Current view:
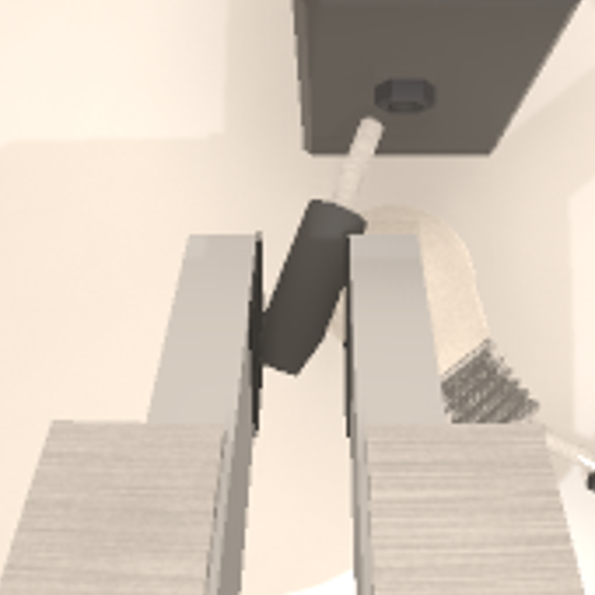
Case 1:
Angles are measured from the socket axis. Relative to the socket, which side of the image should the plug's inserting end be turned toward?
Left

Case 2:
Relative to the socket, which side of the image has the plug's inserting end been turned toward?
Right

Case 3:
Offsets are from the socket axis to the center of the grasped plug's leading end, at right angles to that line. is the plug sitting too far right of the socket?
no

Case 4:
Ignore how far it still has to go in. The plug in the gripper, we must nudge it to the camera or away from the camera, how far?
To the camera, 4.4 mm.

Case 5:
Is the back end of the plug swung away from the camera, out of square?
No

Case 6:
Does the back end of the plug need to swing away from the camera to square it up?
Yes

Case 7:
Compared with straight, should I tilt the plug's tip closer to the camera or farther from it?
Closer to the camera.
